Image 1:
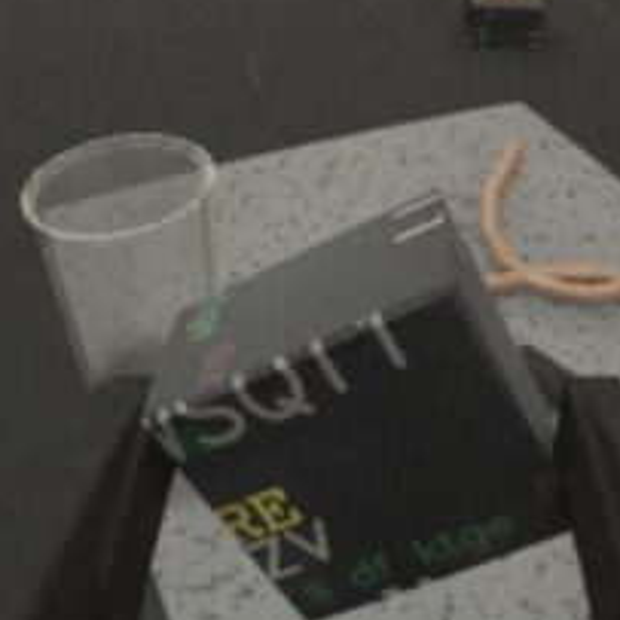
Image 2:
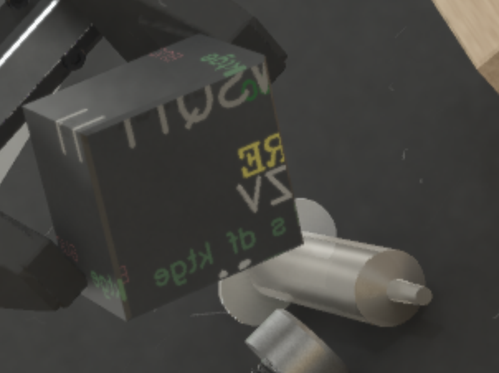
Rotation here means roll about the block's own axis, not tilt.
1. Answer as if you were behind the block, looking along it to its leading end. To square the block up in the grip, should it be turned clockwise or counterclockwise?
Clockwise
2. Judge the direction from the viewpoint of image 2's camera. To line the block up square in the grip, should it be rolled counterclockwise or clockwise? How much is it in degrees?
27° counterclockwise
